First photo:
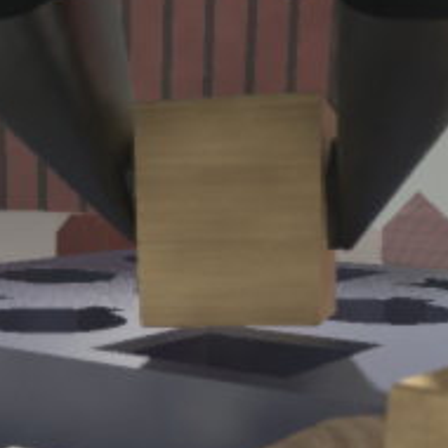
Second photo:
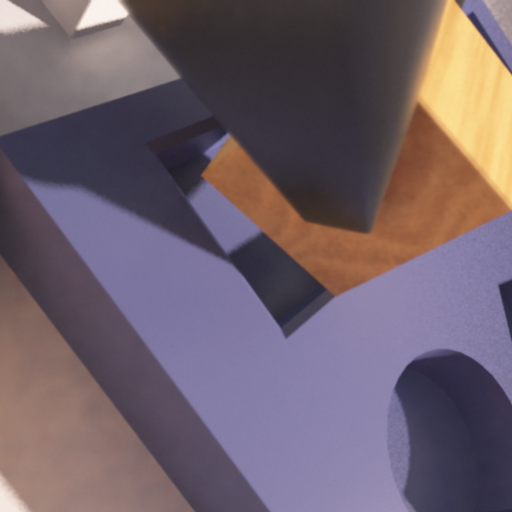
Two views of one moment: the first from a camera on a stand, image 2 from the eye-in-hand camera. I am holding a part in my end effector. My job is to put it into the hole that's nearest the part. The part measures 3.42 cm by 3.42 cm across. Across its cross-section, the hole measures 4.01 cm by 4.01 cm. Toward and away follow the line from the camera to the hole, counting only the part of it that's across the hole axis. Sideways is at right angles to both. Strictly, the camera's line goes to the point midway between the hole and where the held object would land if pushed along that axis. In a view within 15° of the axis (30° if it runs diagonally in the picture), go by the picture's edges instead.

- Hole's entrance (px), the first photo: (240, 346)
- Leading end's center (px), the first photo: (243, 320)
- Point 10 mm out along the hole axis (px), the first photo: (242, 297)
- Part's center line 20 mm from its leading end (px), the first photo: (242, 219)
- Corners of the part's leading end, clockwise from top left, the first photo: (143, 327), (180, 315), (333, 314), (318, 326)
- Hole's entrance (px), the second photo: (289, 198)
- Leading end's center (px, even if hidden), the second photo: (299, 185)
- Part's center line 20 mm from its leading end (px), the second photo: (369, 137)
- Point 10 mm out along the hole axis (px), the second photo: (317, 176)
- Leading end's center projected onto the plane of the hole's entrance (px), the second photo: (284, 197)
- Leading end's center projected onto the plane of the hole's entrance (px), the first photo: (242, 347)
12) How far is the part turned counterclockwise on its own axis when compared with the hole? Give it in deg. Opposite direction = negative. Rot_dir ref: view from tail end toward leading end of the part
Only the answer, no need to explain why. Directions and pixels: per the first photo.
+21
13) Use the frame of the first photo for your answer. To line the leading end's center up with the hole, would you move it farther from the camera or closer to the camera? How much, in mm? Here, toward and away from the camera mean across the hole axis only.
1.1 mm farther
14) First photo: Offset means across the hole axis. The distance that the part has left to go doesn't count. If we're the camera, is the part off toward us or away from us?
toward us
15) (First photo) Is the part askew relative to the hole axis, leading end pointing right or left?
Right
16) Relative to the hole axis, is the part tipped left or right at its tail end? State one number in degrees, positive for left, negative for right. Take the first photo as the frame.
+3
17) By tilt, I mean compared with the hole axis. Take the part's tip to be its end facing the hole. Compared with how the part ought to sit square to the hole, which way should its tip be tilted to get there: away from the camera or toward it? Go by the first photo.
Away from the camera
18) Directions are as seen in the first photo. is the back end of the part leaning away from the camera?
yes
